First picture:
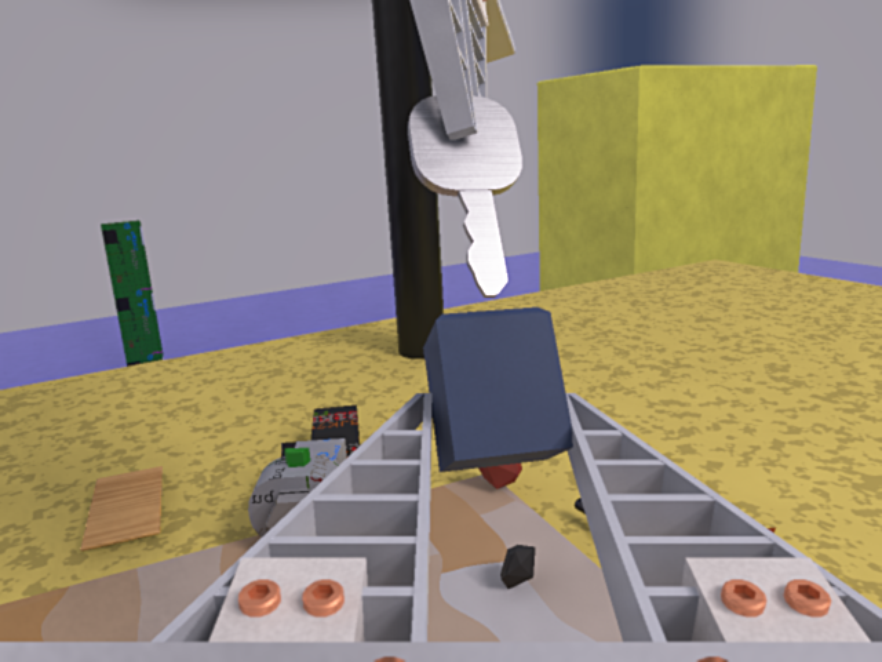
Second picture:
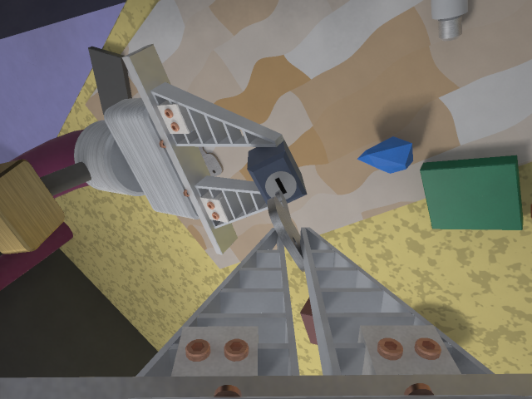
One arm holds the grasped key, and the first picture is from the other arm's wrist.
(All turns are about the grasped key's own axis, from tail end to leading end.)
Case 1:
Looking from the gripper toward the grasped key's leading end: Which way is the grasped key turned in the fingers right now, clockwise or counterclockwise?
counterclockwise
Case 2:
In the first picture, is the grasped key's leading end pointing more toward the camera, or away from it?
toward
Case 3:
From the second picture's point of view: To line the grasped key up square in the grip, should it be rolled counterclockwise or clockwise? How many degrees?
clockwise, 30 degrees
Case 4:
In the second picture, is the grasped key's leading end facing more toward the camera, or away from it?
away
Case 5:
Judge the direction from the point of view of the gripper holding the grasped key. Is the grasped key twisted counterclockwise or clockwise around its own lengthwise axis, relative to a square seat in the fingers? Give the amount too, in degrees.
counterclockwise, 30 degrees
